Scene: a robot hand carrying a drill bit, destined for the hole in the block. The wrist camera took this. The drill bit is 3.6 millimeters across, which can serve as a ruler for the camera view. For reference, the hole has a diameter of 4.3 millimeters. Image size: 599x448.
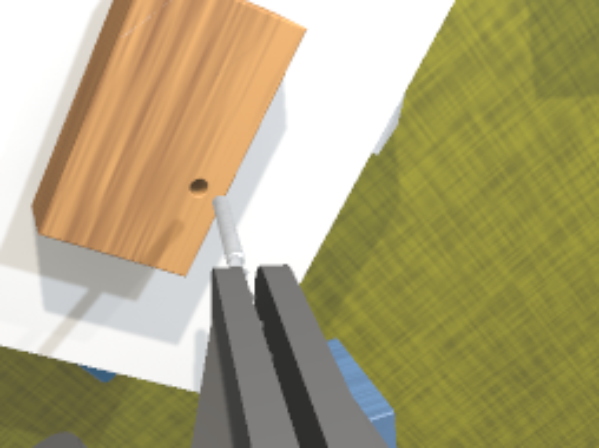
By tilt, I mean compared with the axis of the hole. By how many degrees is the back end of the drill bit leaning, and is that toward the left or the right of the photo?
11.6°, toward the left.
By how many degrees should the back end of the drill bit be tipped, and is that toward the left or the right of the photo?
11.6°, toward the right.
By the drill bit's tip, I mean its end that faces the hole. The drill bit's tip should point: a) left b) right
a
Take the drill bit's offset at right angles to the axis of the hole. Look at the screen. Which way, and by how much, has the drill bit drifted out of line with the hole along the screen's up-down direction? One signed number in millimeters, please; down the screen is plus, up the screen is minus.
-1 mm
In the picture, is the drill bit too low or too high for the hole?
It's too high in the picture.
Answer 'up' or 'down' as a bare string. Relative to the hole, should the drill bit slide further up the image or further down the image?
down
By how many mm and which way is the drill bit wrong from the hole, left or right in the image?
2 mm right
